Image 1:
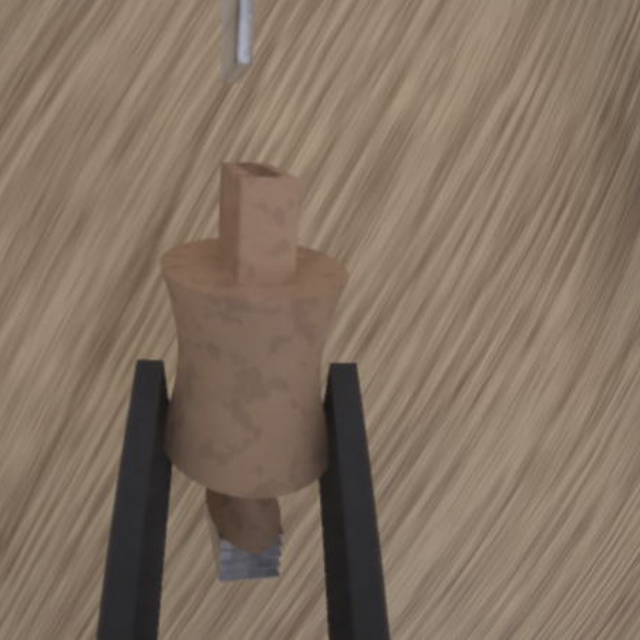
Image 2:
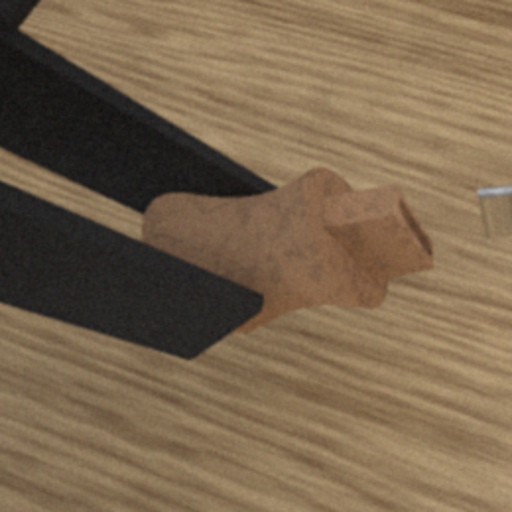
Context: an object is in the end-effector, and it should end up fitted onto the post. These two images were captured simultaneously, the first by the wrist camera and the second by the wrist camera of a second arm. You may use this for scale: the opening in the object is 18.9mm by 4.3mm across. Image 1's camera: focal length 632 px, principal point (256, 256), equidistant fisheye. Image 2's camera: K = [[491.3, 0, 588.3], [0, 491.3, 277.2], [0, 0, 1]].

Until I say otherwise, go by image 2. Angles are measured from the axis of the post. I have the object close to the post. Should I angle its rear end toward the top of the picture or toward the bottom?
Top
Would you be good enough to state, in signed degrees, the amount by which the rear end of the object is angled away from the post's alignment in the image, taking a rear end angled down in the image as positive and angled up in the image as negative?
+4.8°
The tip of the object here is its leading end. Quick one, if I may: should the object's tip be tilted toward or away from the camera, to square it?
Away
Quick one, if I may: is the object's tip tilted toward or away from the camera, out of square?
Toward
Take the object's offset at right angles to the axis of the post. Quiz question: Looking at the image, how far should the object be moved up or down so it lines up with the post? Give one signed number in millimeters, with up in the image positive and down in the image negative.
+1.9 mm
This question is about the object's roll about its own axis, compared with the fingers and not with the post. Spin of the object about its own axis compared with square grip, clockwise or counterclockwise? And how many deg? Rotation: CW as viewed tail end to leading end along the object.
9.7° clockwise
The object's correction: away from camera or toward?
Away from the camera.
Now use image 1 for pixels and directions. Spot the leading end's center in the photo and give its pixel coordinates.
(256, 169)
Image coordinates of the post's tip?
(235, 74)
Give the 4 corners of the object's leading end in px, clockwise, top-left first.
(220, 161), (268, 162), (302, 179), (241, 177)
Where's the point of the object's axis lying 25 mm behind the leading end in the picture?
(249, 327)
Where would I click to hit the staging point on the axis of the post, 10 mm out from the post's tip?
(233, 139)
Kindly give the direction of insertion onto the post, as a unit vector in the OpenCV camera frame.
[0.02, -0.99, -0.10]
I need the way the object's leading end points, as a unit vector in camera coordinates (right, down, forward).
[0.04, -0.97, -0.23]
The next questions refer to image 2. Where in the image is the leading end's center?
(416, 229)
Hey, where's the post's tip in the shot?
(481, 215)
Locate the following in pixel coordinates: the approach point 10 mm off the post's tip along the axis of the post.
(438, 219)
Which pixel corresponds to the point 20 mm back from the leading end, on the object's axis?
(327, 246)
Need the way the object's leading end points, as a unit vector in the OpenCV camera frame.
[0.98, -0.19, 0.03]
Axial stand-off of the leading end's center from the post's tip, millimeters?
14.5 mm
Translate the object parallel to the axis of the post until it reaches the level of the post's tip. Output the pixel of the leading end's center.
(482, 223)
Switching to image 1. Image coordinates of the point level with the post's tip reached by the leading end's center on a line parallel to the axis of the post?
(258, 73)
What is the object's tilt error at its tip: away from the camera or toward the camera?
The tip is off by 7.7° toward the camera.
